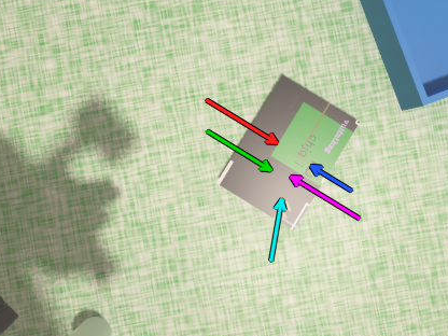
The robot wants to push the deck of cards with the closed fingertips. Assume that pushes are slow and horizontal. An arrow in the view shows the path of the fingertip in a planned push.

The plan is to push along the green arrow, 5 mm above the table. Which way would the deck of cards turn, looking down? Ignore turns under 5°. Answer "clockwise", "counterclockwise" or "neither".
counterclockwise
